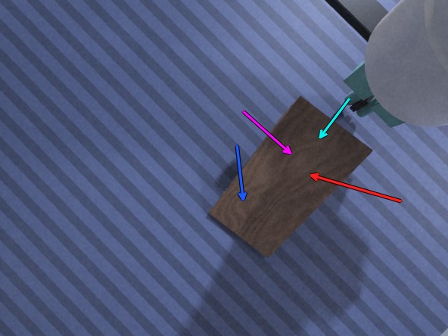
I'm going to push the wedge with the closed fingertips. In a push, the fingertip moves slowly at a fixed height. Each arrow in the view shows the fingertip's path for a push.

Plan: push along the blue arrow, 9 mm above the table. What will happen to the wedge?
It slides, and turns counterclockwise by about 25° (seen from above).
